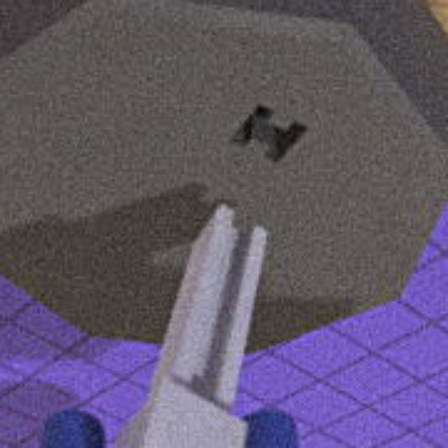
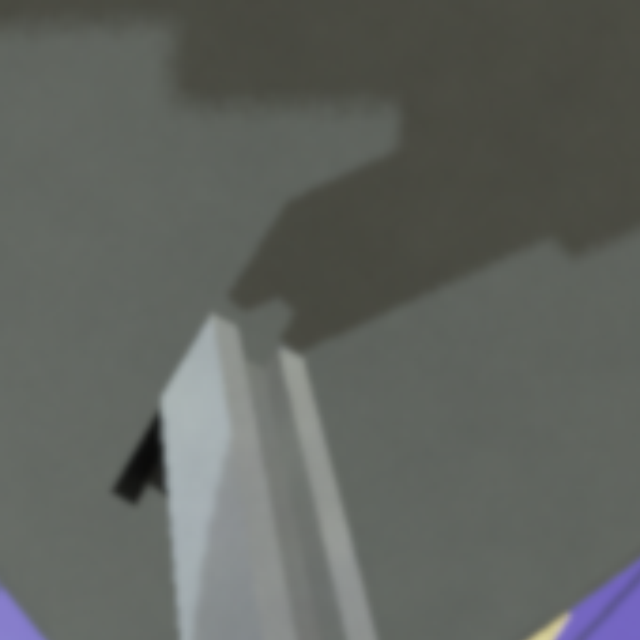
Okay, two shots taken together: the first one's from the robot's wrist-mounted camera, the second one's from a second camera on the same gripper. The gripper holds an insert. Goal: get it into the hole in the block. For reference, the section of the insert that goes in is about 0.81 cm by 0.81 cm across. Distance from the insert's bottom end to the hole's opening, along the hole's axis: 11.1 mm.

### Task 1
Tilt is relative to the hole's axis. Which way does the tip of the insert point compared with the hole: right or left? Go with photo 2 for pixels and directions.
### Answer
Left
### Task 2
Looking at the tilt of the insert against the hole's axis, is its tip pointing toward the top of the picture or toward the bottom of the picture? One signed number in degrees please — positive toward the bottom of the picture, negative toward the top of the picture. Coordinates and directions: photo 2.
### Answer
-21
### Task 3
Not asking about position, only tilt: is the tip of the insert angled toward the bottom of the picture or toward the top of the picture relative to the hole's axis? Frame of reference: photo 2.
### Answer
Up
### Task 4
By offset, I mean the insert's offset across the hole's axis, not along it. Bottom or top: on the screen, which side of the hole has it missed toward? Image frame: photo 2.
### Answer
top
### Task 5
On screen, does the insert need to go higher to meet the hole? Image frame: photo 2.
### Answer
No
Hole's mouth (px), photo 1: [268, 134]
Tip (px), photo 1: [230, 236]
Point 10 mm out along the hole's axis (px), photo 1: [266, 187]
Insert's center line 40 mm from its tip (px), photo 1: [189, 397]
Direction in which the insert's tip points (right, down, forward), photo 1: [0.16, -0.65, 0.74]
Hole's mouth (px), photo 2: [176, 474]
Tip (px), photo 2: [231, 375]
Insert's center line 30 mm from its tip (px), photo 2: [268, 598]
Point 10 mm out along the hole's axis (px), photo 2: [170, 495]
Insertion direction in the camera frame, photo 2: [-0.01, -0.22, 0.98]
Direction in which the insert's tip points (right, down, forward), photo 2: [-0.09, -0.56, 0.82]
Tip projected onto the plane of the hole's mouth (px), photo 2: [232, 363]
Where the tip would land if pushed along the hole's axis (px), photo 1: [234, 179]
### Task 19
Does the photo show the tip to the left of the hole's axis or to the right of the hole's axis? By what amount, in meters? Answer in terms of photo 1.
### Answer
Left, 0.005 m
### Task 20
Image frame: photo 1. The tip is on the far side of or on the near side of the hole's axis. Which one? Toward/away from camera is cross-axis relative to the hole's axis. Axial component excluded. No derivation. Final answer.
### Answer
Far side
